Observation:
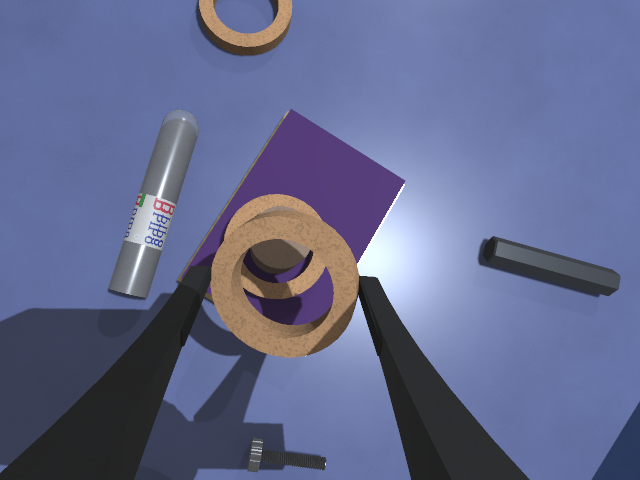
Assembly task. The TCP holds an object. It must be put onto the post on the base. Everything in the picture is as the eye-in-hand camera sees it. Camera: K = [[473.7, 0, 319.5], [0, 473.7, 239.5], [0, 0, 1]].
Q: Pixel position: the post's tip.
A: [281, 237]
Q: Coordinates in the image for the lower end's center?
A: [288, 279]
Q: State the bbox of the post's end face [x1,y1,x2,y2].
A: [249, 206, 312, 268]
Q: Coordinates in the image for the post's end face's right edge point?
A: [312, 237]
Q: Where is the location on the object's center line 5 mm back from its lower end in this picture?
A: [284, 284]
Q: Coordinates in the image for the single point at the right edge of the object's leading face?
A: [359, 287]
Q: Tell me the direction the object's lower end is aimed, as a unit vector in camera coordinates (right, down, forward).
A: [0.18, -0.27, 0.95]
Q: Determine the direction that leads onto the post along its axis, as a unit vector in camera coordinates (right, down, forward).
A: [-0.14, 0.12, 0.98]
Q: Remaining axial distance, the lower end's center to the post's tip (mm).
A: Hard to tell from nearly end-on: probably 19 to 38 mm. A side view would settle it.
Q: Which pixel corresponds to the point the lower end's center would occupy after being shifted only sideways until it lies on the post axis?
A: [284, 228]
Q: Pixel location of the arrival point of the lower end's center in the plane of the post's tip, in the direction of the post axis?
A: [284, 281]
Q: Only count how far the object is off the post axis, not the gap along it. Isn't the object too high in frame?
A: No
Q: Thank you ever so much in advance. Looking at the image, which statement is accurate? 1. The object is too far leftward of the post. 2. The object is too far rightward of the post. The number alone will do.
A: 2
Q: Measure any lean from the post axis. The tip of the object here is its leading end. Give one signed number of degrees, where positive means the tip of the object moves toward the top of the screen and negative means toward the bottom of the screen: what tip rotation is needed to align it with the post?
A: -22
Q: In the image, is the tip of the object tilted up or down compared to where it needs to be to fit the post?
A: up
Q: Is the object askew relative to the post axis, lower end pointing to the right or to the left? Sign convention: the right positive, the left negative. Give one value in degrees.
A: 17
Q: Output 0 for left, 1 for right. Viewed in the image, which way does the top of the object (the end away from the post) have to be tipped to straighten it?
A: 1
